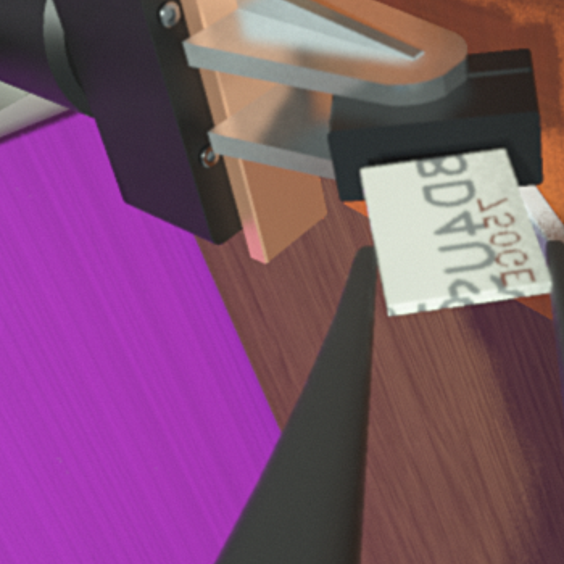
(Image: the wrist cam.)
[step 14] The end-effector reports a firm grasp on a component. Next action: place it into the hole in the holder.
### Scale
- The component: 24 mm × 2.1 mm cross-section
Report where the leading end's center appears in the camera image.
[432, 163]
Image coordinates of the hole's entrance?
[436, 158]
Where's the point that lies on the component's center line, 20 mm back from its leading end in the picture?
[455, 244]
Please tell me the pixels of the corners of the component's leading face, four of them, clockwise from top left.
[360, 168], [504, 148], [504, 158], [361, 178]
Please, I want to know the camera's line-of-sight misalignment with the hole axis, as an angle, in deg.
34
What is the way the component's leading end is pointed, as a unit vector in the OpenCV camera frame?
[-0.14, -0.68, 0.72]
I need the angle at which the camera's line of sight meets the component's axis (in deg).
39
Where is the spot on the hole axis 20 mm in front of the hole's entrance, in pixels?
[436, 226]
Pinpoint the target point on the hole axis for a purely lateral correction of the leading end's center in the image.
[436, 202]
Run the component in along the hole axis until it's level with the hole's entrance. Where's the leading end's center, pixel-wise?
[432, 120]
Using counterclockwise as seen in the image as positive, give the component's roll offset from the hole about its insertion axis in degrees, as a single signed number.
-4
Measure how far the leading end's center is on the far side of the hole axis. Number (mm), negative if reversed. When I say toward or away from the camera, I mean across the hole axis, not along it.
-8.0
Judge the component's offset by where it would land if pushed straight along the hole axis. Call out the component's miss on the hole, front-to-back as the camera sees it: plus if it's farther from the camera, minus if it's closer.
-8.0 mm
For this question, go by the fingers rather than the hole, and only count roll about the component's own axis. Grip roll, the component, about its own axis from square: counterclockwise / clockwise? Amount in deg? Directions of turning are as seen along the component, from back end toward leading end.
0°
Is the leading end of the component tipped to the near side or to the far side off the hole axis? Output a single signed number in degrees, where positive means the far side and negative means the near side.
-4
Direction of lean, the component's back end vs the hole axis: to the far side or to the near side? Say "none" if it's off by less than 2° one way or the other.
Far side
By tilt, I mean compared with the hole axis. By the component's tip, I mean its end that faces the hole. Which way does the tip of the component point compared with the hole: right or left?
Left
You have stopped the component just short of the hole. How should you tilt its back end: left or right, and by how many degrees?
Left, 10°
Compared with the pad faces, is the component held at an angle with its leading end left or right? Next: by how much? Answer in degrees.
10° left
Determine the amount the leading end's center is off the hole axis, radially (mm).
8.0
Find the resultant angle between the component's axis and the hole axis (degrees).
11
